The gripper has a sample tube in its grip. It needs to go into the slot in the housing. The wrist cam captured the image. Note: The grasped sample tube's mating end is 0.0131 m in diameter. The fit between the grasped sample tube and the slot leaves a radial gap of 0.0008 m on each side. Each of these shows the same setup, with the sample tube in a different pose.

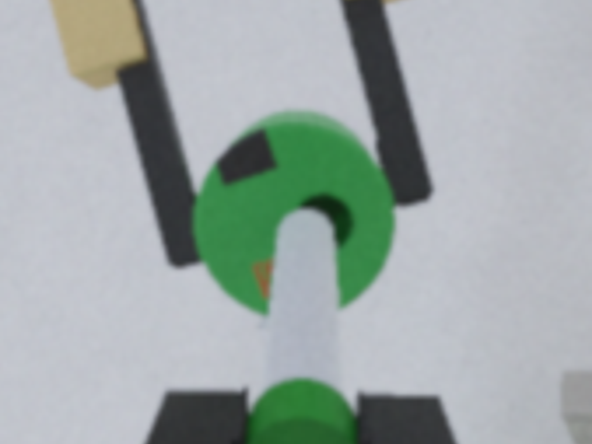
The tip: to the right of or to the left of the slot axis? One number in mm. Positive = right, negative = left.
-4
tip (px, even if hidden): (305, 235)
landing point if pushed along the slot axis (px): (305, 227)

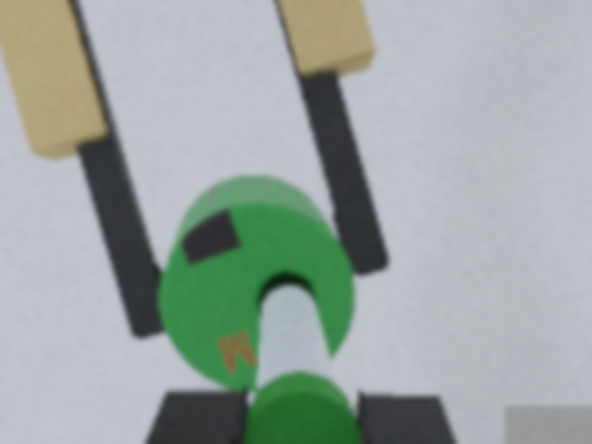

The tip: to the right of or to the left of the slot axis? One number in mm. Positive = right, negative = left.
0
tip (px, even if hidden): (289, 312)
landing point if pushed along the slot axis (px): (286, 301)

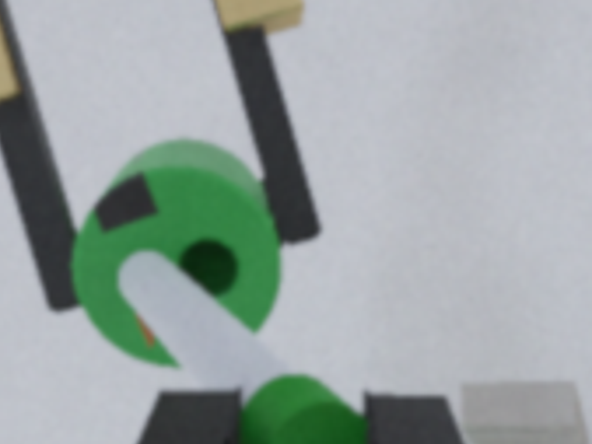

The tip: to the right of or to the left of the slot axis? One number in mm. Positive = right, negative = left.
-15
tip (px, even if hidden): (145, 277)
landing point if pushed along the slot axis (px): (146, 273)

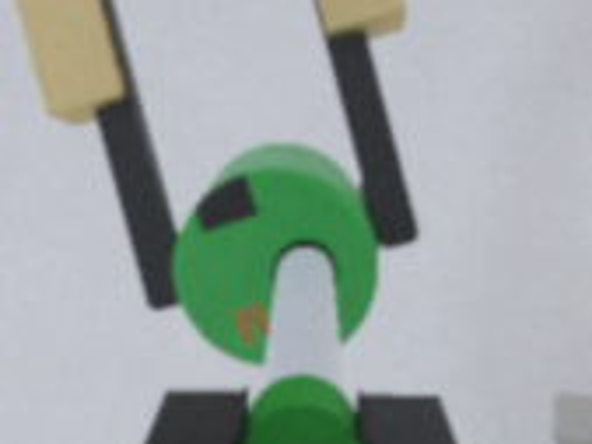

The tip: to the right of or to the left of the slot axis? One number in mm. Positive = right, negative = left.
0
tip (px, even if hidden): (304, 273)
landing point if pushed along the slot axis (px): (304, 272)

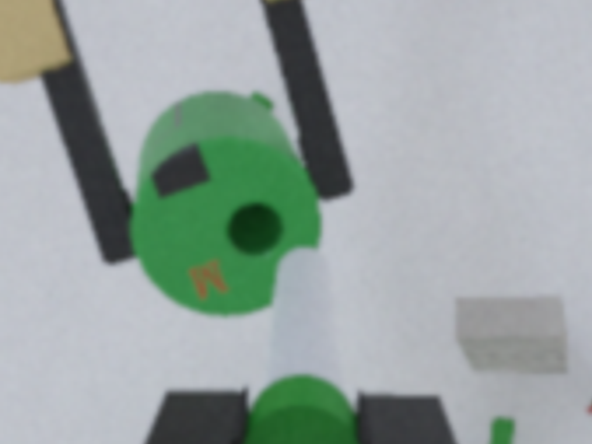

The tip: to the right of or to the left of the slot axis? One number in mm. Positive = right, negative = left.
9
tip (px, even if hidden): (304, 273)
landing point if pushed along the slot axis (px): (292, 238)

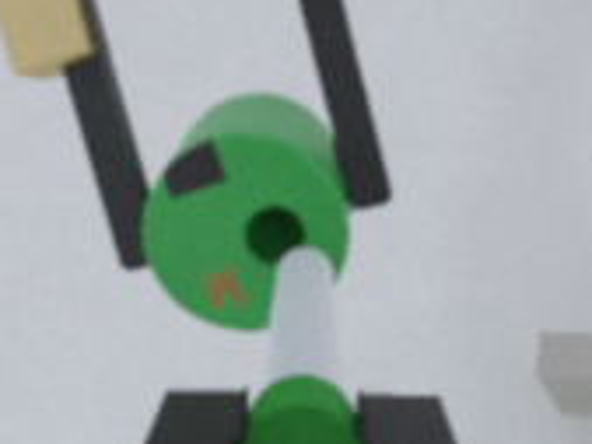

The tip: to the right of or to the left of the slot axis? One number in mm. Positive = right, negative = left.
8
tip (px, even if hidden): (304, 273)
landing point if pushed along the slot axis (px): (305, 270)

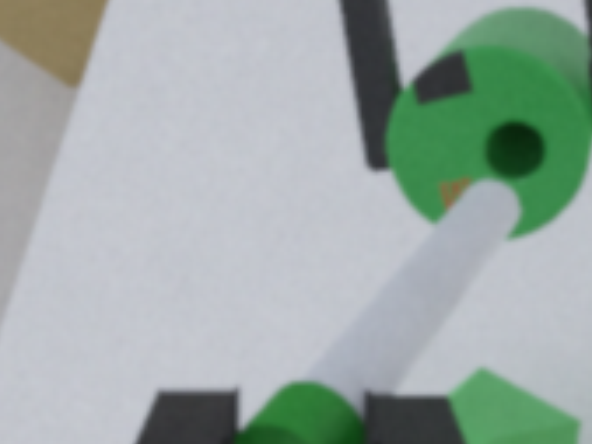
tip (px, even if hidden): (491, 206)
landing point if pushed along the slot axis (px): (508, 170)

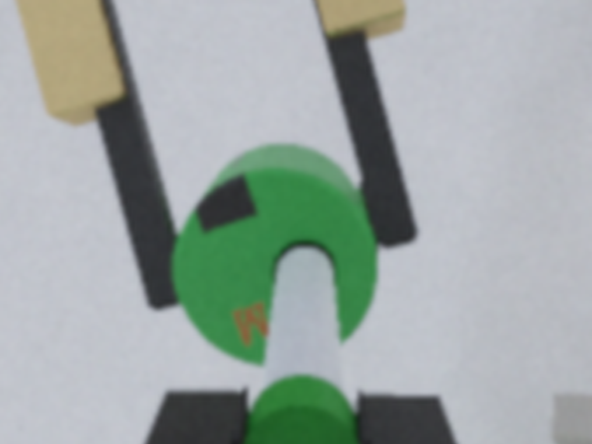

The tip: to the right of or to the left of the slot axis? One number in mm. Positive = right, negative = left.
0
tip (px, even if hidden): (304, 273)
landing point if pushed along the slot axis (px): (305, 271)
